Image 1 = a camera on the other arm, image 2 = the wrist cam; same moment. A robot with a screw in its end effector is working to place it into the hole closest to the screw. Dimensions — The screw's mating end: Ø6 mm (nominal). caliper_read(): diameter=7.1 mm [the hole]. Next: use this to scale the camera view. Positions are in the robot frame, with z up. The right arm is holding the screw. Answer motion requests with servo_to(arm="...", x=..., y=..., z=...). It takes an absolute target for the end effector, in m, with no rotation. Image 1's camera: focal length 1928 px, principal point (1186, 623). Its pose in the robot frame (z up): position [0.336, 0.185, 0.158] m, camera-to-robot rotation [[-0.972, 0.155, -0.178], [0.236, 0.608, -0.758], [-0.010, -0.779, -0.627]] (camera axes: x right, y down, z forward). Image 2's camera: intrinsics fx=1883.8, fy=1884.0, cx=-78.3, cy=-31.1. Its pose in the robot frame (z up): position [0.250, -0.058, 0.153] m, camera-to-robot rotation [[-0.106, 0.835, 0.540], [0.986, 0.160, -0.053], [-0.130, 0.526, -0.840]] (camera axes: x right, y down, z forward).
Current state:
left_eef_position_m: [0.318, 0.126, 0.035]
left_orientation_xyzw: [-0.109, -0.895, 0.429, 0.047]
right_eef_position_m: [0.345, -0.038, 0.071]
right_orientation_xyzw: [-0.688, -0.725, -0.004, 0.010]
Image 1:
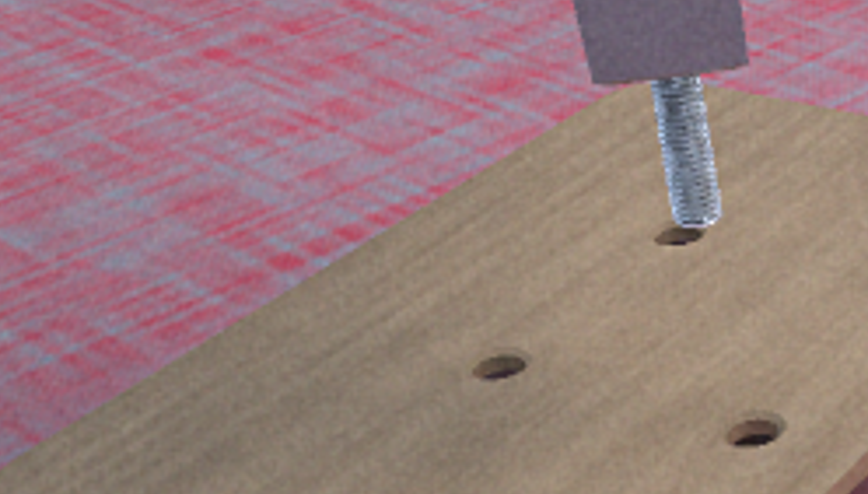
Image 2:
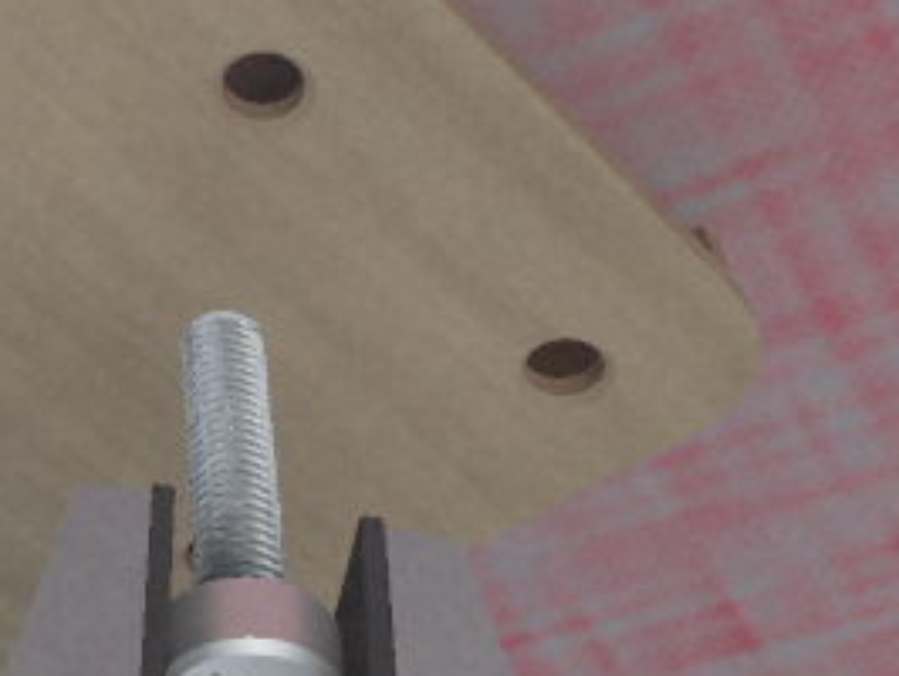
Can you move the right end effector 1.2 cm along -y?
servo_to(arm="right", x=0.345, y=-0.050, z=0.071)

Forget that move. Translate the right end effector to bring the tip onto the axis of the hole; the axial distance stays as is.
servo_to(arm="right", x=0.343, y=-0.035, z=0.071)

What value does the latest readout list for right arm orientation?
[-0.688, -0.725, -0.004, 0.010]
